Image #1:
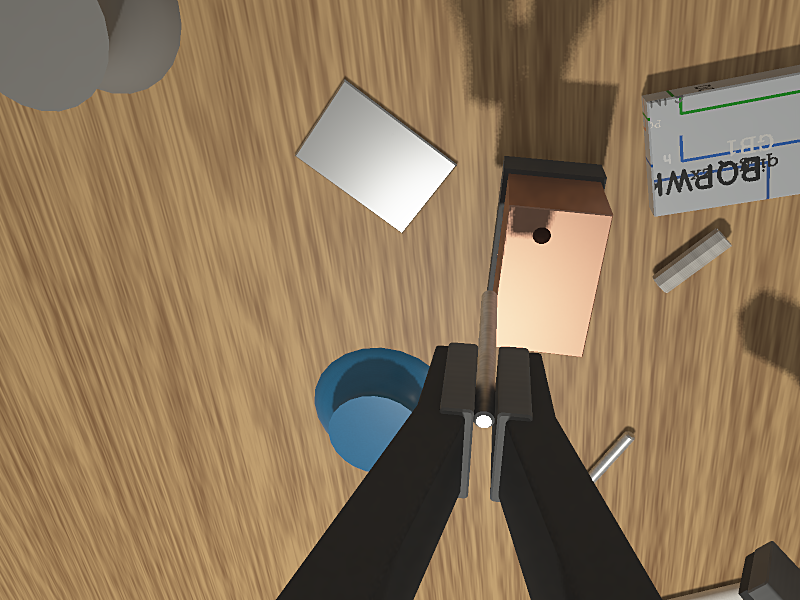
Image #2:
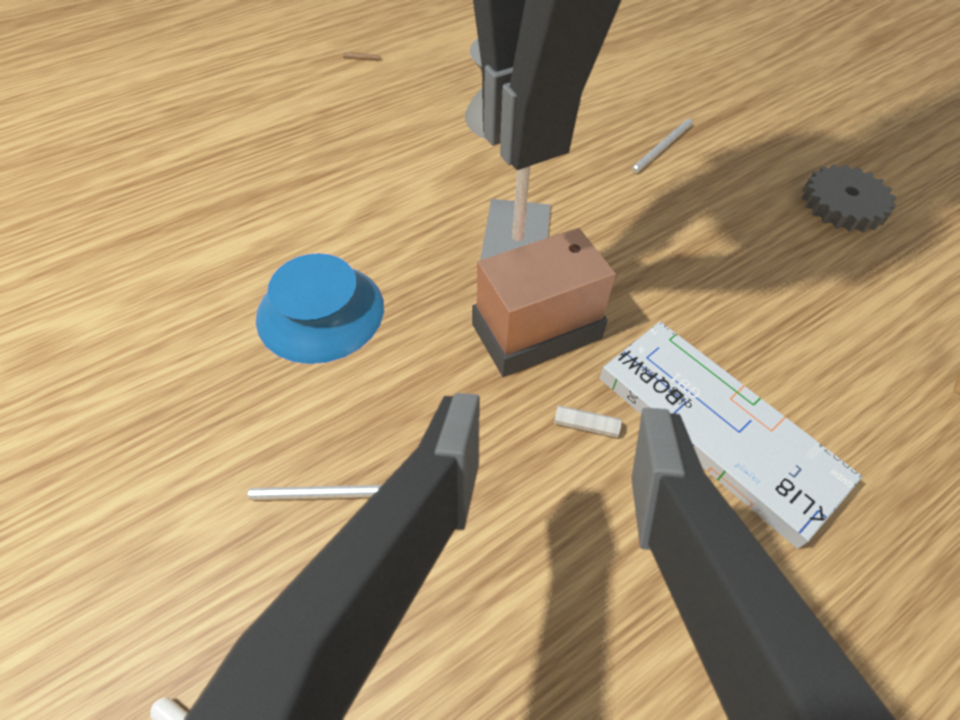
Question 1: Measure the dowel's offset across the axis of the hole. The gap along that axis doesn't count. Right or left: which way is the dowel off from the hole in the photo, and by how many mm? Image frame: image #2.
Left, 25.9 mm
